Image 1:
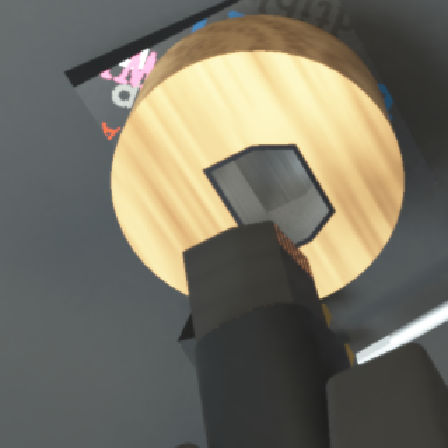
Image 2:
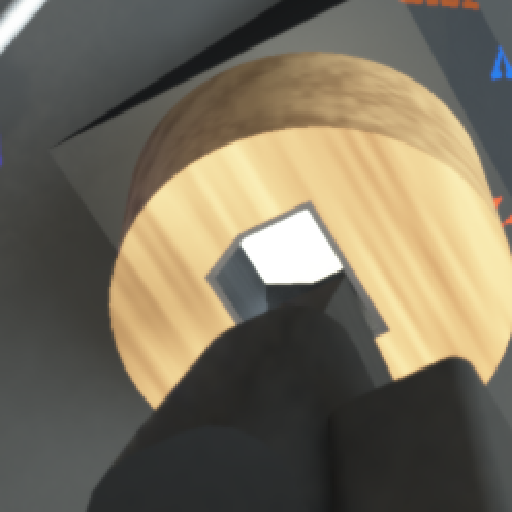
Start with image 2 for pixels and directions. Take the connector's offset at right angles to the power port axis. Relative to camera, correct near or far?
Far

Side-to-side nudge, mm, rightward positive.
-3.5 mm

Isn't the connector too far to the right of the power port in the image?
Yes

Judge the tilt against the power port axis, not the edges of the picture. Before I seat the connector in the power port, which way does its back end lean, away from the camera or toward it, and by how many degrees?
Toward the camera, by 23 degrees.

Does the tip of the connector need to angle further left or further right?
Further left
